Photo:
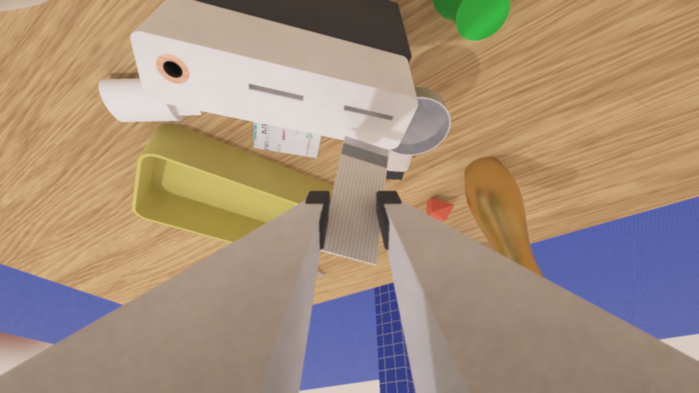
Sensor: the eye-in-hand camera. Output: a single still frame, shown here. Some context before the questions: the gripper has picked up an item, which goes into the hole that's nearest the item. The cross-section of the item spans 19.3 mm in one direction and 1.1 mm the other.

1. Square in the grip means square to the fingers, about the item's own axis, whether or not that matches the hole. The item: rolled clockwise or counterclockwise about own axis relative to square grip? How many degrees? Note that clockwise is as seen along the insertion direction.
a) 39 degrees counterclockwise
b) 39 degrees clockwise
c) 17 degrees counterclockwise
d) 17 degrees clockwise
d
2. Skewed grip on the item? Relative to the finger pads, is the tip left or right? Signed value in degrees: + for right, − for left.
8
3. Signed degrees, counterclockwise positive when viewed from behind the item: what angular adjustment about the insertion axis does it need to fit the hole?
+2
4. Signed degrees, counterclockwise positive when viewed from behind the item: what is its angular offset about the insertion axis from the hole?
-2
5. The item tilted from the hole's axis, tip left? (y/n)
no
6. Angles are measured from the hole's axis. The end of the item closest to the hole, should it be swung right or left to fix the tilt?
It should be swung left.
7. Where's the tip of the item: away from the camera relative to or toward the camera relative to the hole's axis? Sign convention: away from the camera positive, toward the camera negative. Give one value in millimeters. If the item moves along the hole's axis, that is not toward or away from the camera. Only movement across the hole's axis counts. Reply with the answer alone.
10
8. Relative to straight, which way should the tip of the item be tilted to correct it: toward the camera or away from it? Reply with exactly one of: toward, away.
away
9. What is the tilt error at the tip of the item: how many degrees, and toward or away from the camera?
4° toward the camera
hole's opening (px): (368, 113)
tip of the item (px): (366, 143)
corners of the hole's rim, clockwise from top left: (344, 105), (393, 116), (391, 121), (343, 110)
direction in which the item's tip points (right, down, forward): [0.15, -0.80, 0.58]
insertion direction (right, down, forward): [0.00, -0.76, 0.65]
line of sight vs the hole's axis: 35 degrees
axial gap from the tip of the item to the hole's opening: 6 mm
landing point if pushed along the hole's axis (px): (366, 134)
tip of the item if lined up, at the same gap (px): (369, 122)
